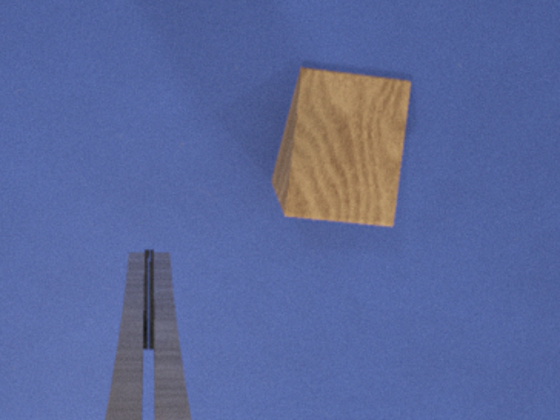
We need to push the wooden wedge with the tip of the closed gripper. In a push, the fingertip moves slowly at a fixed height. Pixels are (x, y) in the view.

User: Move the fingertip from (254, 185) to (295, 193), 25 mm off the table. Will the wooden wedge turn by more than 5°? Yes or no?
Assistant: Yes
